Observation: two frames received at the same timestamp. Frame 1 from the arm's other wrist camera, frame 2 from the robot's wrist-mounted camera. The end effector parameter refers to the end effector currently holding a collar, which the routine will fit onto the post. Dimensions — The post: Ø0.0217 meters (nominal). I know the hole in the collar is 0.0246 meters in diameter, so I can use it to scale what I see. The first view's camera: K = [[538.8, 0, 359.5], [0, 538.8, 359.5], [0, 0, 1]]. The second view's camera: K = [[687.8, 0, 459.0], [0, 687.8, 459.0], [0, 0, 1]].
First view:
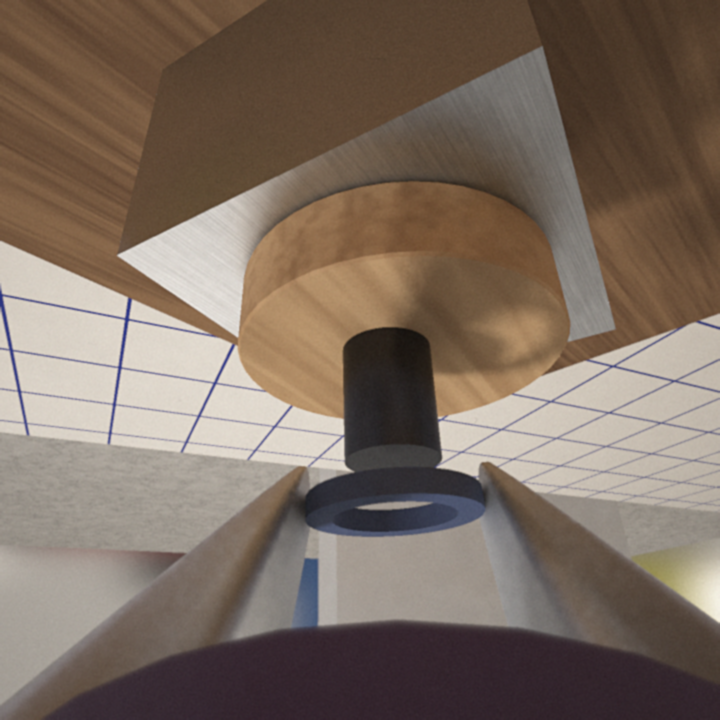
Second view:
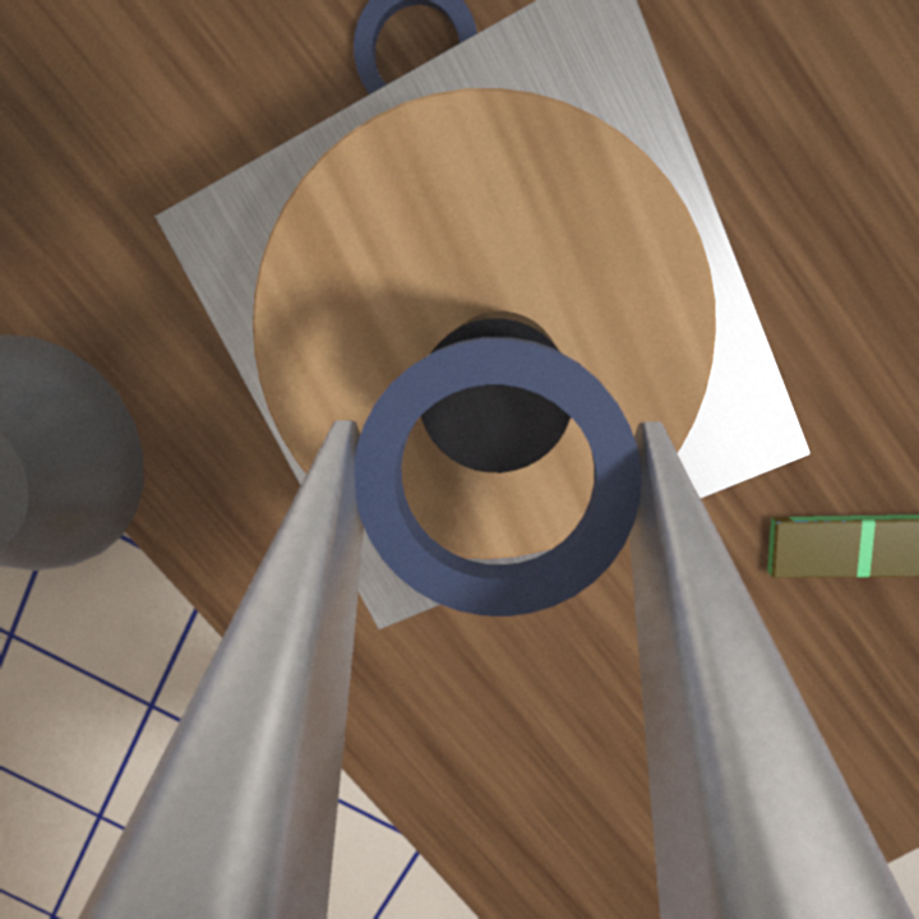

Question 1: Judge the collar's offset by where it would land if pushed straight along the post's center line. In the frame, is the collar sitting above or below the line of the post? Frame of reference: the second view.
Below

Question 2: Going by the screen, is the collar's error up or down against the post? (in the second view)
The error is down on the screen.
